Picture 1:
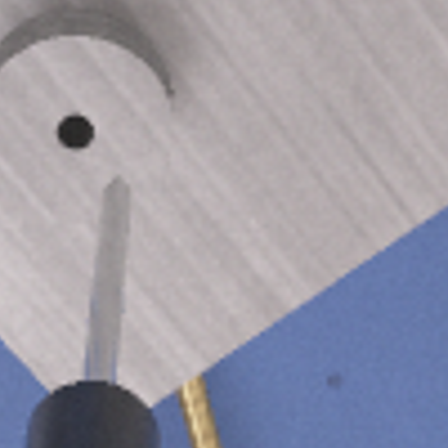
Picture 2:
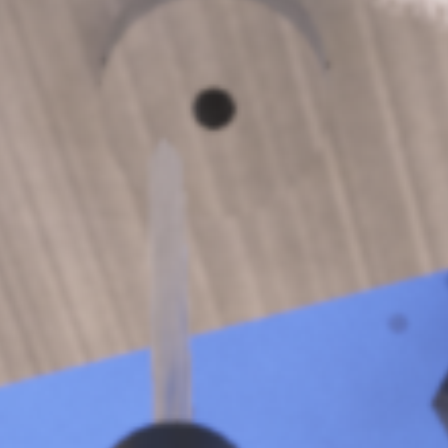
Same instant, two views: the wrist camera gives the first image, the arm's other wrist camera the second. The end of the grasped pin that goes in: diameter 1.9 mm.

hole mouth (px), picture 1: (75, 132)
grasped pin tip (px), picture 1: (118, 176)
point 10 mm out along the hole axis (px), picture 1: (75, 203)
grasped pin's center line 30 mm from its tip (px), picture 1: (95, 414)
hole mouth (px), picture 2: (213, 109)
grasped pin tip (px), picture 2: (164, 140)
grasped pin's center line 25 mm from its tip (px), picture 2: (171, 394)
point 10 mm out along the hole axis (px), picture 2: (212, 187)
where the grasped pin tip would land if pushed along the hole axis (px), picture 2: (167, 91)
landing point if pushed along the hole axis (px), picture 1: (117, 131)

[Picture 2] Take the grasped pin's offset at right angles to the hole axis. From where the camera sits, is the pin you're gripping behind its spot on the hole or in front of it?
In front

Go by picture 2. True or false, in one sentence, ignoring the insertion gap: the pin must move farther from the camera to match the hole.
True, it must move farther from the camera.

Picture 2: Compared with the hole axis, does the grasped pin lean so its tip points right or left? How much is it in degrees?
left, 2°

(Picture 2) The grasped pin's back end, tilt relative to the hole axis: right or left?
right

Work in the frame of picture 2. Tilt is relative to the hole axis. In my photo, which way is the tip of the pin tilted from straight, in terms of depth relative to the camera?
Toward the camera
